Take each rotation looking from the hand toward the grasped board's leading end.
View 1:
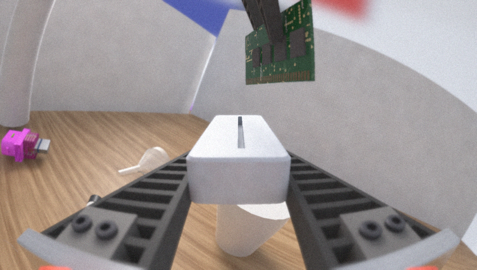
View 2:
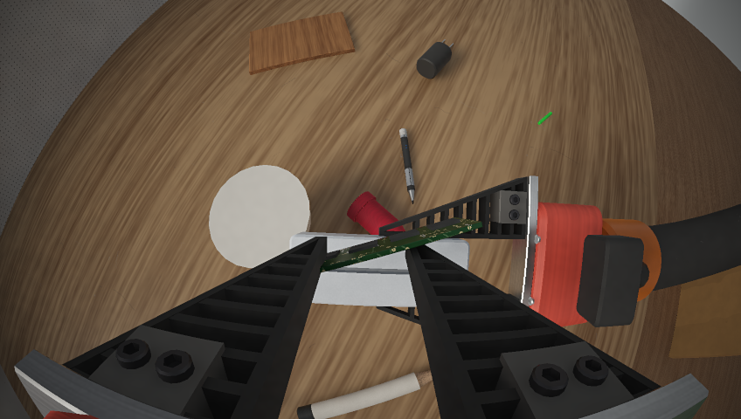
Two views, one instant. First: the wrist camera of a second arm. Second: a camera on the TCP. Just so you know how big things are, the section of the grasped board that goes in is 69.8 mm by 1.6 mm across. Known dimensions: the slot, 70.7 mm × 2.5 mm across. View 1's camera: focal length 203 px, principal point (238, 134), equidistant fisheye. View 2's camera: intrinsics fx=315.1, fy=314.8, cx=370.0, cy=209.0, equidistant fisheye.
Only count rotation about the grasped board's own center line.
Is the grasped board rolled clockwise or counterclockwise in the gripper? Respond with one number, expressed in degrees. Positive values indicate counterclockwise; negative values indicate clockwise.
+17.9

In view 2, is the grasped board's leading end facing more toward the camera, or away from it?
away
